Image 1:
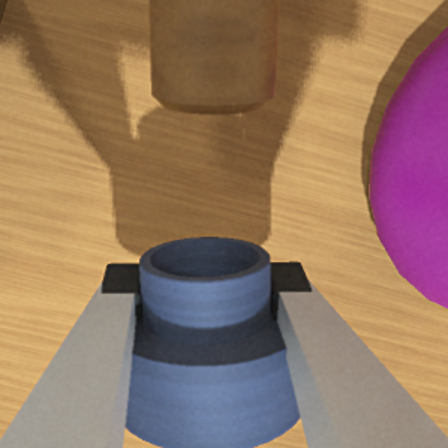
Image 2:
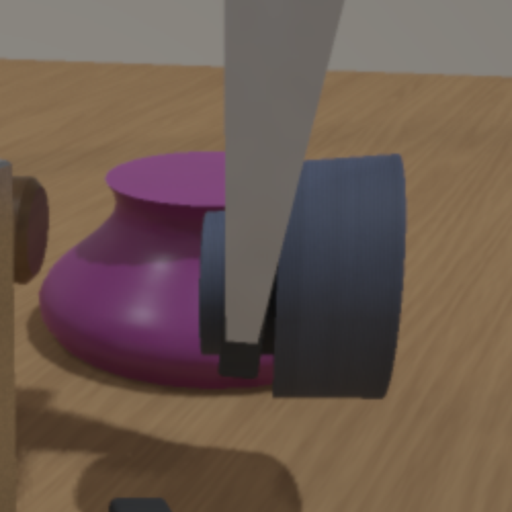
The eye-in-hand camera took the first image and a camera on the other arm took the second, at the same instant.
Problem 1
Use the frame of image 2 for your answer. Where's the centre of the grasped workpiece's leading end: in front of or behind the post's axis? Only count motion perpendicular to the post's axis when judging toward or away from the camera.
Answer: behind

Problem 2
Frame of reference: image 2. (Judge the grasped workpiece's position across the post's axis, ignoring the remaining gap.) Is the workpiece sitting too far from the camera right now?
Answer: Yes

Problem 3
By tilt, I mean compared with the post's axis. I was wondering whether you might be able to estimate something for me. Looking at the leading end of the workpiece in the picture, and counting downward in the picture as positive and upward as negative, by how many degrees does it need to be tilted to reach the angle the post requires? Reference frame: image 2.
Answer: -5°

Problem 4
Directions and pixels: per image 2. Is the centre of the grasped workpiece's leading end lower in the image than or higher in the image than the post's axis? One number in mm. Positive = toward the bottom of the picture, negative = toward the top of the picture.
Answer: 9.1

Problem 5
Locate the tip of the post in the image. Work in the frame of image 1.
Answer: (212, 104)

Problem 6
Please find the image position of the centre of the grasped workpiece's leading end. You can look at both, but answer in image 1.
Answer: (204, 256)

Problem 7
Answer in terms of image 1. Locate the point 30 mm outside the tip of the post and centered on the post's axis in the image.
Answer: (210, 249)

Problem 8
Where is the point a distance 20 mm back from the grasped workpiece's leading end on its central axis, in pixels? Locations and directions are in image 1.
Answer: (206, 336)

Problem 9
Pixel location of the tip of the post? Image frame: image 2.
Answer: (38, 231)

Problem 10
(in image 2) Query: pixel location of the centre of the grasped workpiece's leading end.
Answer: (204, 284)

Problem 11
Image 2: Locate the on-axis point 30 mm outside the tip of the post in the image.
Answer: (178, 238)

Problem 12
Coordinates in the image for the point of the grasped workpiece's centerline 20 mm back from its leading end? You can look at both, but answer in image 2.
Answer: (306, 281)

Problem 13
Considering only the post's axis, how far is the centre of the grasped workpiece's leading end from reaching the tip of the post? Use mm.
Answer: 36.1 mm

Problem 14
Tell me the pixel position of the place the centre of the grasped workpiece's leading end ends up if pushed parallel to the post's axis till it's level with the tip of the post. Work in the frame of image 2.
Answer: (37, 274)

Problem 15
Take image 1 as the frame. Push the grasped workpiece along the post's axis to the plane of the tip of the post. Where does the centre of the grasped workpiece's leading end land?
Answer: (206, 95)
